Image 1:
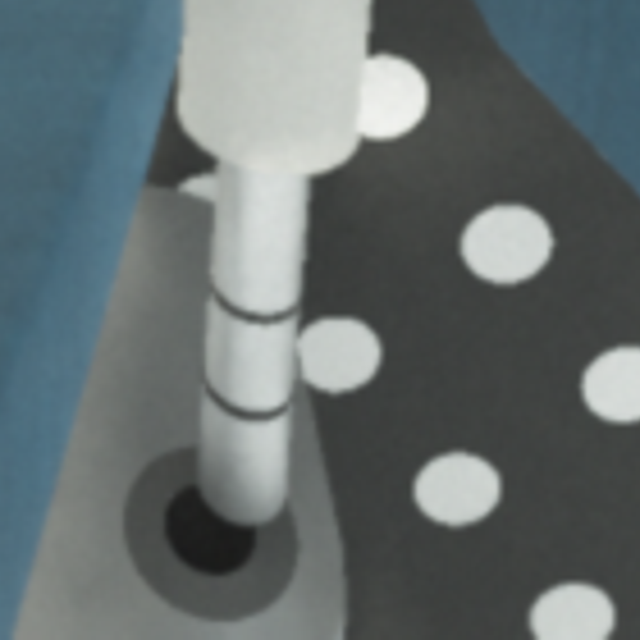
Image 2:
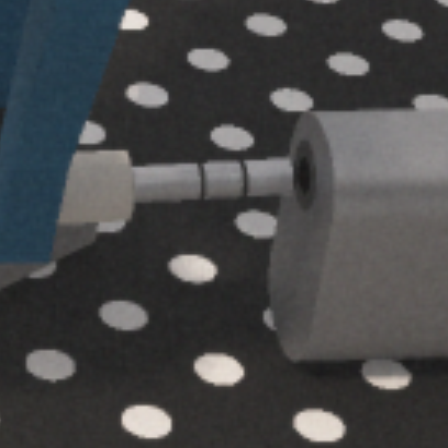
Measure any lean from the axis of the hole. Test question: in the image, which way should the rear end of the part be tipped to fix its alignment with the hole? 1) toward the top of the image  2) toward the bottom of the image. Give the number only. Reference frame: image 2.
1

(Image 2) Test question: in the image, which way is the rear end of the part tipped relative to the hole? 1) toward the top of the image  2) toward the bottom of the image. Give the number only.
2

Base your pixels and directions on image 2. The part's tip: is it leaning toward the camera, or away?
toward

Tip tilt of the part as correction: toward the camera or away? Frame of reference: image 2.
As correction, the tip should be tilted 3° away from the camera.

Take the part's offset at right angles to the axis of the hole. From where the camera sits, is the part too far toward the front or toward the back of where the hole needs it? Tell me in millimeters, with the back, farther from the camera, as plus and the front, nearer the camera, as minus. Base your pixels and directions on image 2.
+2.9 mm
